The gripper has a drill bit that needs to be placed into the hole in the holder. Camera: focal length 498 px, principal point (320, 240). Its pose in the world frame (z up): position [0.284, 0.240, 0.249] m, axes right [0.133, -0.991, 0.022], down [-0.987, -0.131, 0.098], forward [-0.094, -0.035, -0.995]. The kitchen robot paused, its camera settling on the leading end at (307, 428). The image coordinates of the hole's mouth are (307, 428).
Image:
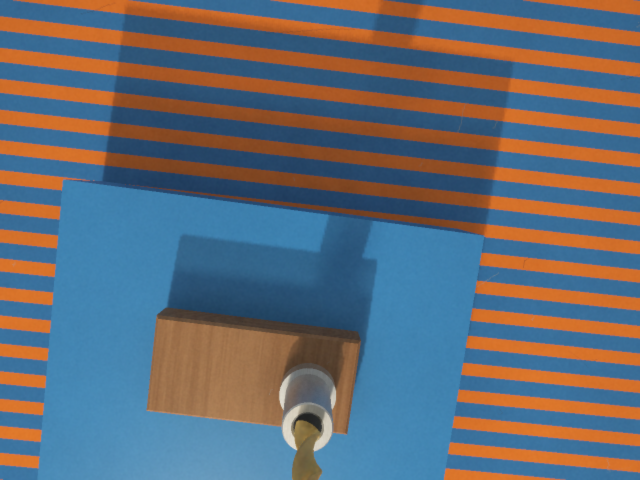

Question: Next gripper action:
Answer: It's lined up and straight, so slide it straight in.

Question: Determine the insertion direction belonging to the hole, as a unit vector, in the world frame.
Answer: [0.00, 0.00, -1.00]

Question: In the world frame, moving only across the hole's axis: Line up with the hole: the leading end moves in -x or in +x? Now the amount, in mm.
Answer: 0.0 mm

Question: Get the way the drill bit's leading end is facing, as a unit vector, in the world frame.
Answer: [0.01, 0.00, -1.00]

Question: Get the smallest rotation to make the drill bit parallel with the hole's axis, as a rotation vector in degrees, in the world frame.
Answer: [0, 0, 0]

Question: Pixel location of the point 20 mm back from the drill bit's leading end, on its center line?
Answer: (307, 466)

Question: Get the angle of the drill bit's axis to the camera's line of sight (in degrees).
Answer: 26.7°

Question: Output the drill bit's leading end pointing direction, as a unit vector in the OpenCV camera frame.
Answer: [-0.02, -0.10, 0.99]

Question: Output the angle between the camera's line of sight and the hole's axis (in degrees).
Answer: 26.3°

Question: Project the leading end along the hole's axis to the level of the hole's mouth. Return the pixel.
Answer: (307, 428)

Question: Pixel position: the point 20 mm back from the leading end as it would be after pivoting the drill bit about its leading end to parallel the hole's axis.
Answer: (307, 466)
